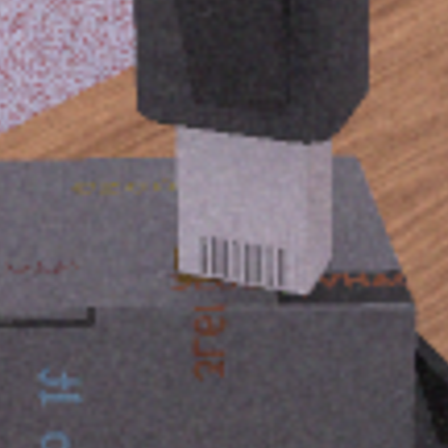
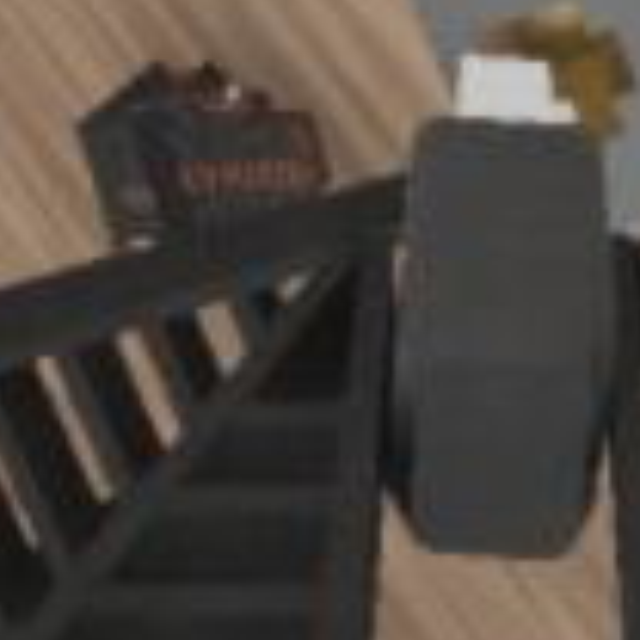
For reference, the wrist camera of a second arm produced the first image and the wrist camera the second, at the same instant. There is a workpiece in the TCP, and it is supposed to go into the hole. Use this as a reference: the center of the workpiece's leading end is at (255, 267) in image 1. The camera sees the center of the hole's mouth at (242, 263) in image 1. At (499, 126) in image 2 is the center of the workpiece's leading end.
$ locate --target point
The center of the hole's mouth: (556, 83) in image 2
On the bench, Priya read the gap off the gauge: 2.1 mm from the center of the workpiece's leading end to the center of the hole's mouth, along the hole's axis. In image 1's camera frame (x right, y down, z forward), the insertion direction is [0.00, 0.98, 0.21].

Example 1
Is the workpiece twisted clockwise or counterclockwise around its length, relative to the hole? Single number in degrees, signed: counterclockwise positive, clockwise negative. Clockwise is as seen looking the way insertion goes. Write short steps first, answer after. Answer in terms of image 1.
Across its tip, its midline runs from (193, 256) to (319, 279)
Matched to the hole, that would run from (189, 269) to (322, 265)
So it's rolled about 24° clockwise
Answer: -24

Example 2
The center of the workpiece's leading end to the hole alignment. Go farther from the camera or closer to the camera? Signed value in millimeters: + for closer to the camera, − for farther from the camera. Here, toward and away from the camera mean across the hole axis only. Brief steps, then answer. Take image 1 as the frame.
Image 1: tip at (255, 267), hole at (242, 263)
Image 2: tip at (499, 126), hole at (556, 83)
Let g be the gap along the axis, d the offset away from image 1's camera, and s the offset to the right in image 1
s ≈ 1.2 mm
In image 1 it looks -0.3 mm out along the axis: 0.9 g + 0.44 d = -0.3
In image 2 it looks -4.8 mm across the axis (right is positive): 0.99 d + 0.14 s = -4.8
Solving: g = 2.1 mm, d = -5.0 mm
Answer: -5.0

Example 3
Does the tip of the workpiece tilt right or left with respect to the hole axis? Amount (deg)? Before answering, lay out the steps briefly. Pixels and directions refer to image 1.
Tip at (255, 267)
10 mm back along its center line: (254, 161)
If it were straight, that would be at (256, 159)
The difference has a component of 2.4 px left
At about 11.72 px/mm, that's 2.4 / 11.72 = 0.2 mm
Its tail end leans asin(0.2 / 10) = 1° that way, so its tip points right
Answer: 1° right

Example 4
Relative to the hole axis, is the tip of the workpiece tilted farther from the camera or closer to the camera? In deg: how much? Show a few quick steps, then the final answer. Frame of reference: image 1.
Tip at (255, 267)
10 mm back along its center line: (254, 161)
If it were straight, that would be at (256, 159)
The difference has a component of 1.5 px closer to the camera
At about 4.52 px/mm, that's 1.5 / 4.52 = 0.3 mm
Its tail end leans asin(0.3 / 10) = 2° that way, so its tip points farther from the camera
Answer: 2° farther

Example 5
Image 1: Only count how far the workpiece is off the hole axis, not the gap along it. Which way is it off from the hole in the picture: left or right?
Right

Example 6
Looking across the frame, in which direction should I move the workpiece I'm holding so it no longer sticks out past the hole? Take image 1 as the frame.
To the left.
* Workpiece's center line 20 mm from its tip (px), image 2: (499, 266)
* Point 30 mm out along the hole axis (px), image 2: (587, 301)
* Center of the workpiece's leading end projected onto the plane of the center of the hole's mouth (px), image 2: (498, 112)
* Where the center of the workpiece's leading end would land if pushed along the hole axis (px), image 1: (255, 290)
